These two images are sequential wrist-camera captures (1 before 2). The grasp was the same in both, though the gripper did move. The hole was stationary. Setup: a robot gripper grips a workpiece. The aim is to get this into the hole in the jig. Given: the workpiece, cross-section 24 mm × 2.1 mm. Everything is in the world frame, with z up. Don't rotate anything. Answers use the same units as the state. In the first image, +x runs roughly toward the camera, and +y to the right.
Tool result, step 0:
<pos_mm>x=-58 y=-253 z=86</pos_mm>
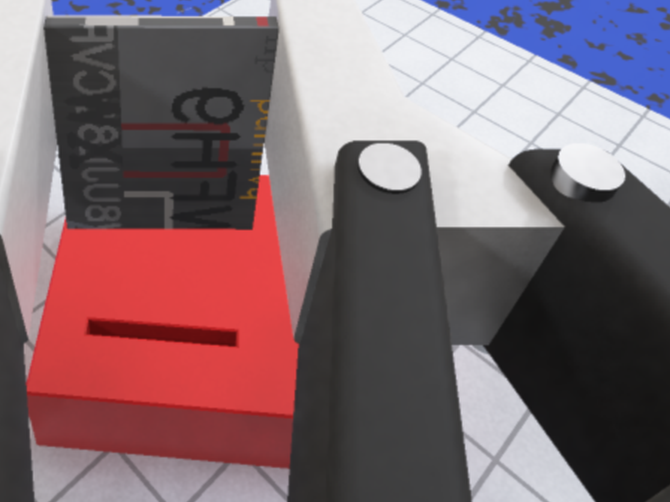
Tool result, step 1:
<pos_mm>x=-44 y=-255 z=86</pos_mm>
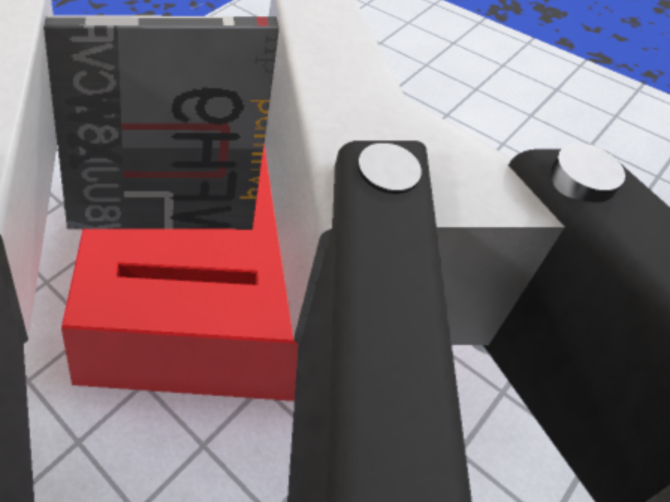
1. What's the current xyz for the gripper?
x=-44 y=-255 z=86
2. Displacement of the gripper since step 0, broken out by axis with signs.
x=14 y=-2 z=0
